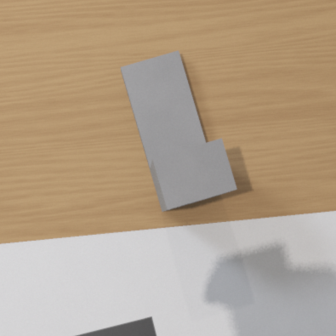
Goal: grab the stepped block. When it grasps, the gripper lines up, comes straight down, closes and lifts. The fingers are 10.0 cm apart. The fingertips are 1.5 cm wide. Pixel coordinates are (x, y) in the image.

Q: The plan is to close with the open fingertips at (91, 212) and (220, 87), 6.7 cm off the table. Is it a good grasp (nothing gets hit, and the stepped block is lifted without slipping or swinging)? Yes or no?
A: No
